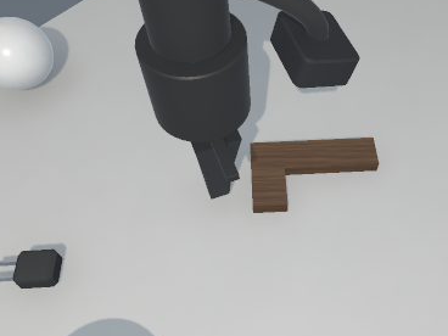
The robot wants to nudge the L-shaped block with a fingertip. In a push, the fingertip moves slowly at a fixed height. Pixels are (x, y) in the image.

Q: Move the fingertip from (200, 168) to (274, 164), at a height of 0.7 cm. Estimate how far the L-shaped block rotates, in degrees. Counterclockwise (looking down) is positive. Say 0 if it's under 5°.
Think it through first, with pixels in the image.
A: In the image, it goes mostly right.
The center of mass is at (302, 164).
The push's line passes through the center of mass.
Pushing right, through the center of mass, slides it with almost no turn.
Answer: 0
